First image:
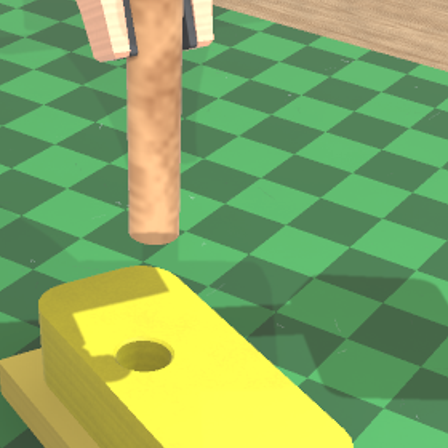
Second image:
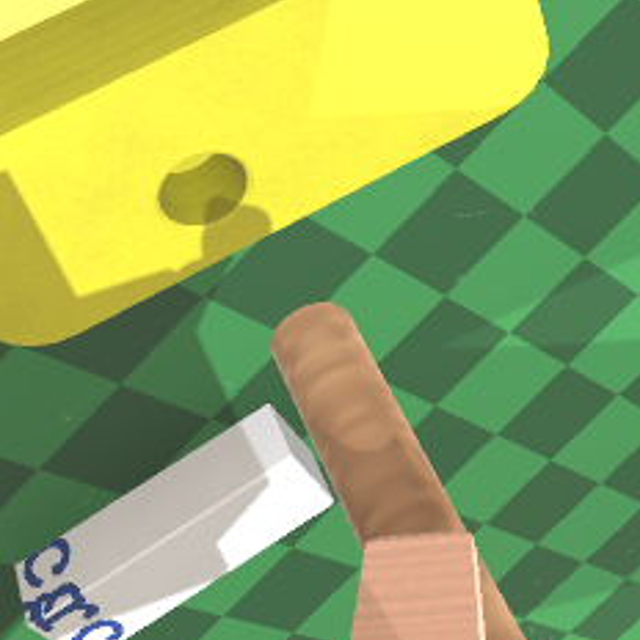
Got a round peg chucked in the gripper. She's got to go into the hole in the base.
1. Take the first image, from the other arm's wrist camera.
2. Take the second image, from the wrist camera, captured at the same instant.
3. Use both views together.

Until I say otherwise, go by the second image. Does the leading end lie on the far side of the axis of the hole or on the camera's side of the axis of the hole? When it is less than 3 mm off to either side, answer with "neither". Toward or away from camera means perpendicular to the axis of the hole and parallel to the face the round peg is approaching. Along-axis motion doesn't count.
neither

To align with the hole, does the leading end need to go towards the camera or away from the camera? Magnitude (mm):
0.3 mm away

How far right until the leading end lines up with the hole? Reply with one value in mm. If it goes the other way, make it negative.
-4.6

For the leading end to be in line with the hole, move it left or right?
left
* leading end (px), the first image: [154, 232]
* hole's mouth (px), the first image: [143, 353]
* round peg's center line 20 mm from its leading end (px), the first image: [154, 143]
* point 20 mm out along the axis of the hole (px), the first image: [143, 280]
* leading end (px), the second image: [311, 334]
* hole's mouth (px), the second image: [205, 192]
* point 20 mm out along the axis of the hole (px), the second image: [245, 280]
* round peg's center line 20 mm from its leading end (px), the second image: [370, 452]
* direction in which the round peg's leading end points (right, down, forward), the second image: [-0.41, -0.53, 0.74]
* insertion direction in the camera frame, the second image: [-0.41, -0.53, 0.74]
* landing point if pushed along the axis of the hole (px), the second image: [233, 177]
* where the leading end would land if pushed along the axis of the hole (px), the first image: [154, 363]
